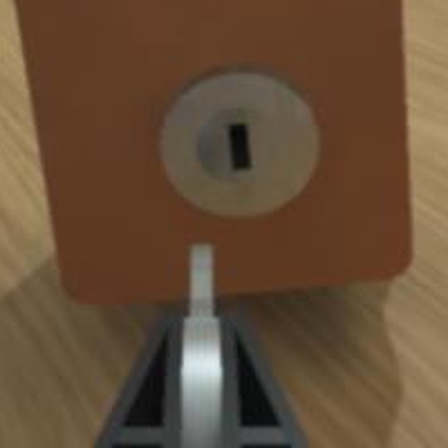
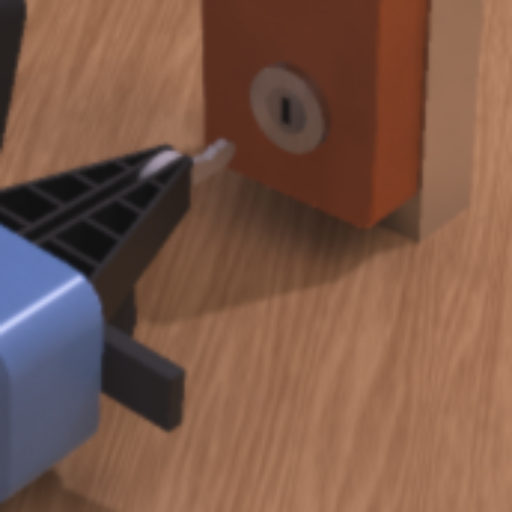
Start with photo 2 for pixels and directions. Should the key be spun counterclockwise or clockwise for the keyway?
Counterclockwise
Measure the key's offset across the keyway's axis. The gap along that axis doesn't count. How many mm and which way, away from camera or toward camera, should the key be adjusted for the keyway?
9.7 mm toward the camera.
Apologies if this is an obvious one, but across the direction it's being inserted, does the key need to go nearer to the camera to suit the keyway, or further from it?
nearer
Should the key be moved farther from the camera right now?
No
